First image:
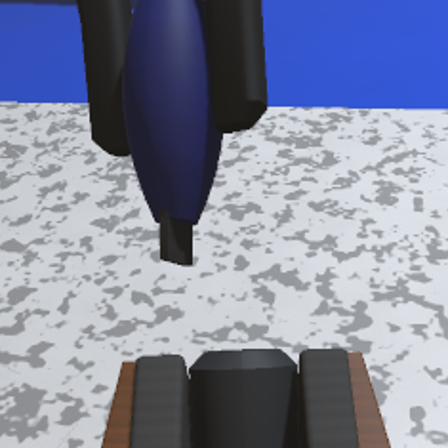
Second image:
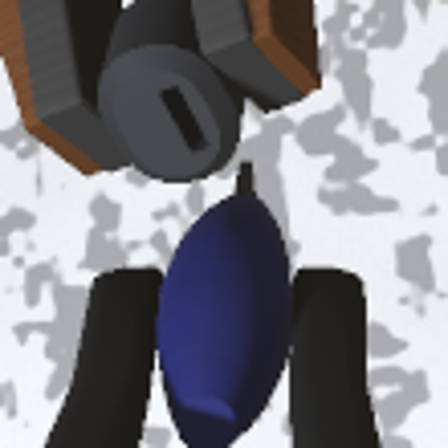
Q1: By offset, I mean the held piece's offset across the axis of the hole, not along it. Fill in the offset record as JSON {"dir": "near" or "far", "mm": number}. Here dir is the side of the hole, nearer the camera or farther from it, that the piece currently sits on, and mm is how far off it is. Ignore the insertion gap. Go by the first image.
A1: {"dir": "far", "mm": 5.0}
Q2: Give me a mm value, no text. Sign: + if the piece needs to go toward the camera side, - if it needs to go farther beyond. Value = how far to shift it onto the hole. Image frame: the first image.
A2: 5.0
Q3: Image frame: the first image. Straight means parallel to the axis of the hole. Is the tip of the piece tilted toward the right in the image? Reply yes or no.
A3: no
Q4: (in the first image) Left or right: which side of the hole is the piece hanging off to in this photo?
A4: left
